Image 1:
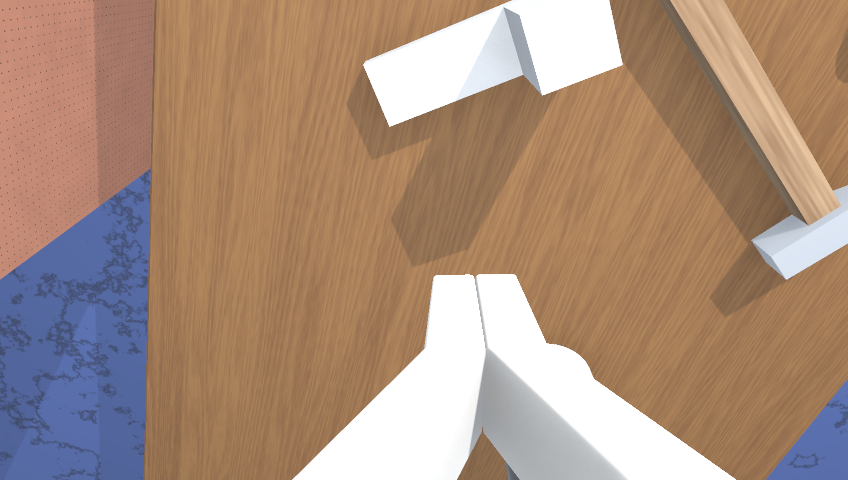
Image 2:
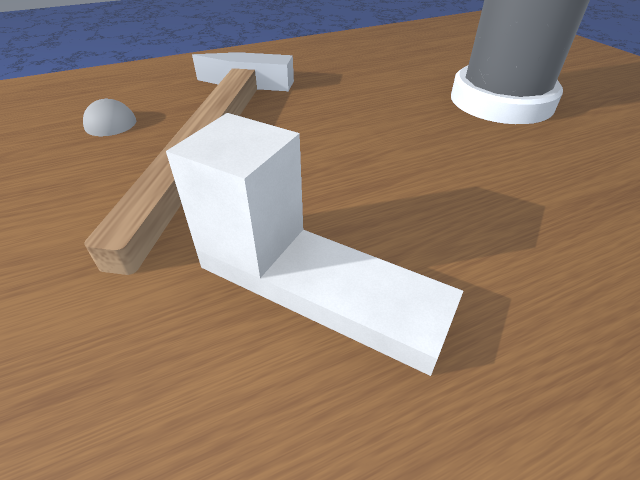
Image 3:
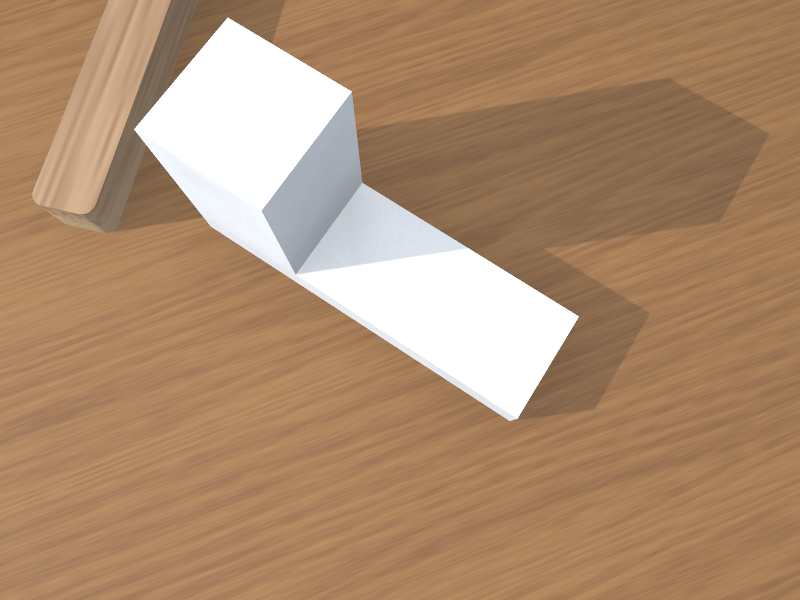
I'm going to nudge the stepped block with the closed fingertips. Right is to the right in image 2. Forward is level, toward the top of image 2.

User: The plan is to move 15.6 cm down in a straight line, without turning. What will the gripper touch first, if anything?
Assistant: Nothing
